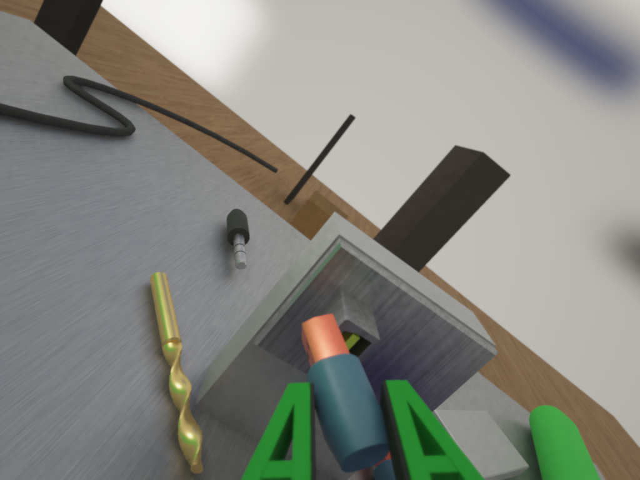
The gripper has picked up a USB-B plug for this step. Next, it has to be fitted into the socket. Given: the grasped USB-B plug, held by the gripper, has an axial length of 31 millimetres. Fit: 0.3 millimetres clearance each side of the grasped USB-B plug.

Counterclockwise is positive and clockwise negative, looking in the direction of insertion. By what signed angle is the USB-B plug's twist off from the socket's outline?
+38°
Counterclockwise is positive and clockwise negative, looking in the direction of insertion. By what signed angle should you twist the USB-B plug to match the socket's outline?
-38°
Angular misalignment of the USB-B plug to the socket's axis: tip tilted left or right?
left
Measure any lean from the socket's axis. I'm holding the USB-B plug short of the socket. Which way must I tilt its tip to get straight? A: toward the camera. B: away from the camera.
B
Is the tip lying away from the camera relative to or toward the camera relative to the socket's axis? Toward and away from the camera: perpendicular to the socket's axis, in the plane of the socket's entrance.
toward
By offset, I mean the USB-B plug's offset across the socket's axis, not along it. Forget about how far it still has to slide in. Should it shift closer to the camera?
No
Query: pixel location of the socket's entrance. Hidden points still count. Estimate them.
(348, 346)
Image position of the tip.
(316, 327)
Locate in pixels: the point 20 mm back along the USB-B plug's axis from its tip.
(345, 404)
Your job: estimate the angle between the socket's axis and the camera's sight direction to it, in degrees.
38
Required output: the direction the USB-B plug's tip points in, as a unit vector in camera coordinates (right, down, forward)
[-0.29, -0.59, 0.75]
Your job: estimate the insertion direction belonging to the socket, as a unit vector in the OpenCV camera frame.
[-0.03, -0.39, 0.92]
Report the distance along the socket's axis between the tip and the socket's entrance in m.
0.0040 m
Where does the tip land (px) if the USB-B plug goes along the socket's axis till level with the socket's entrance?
(316, 317)
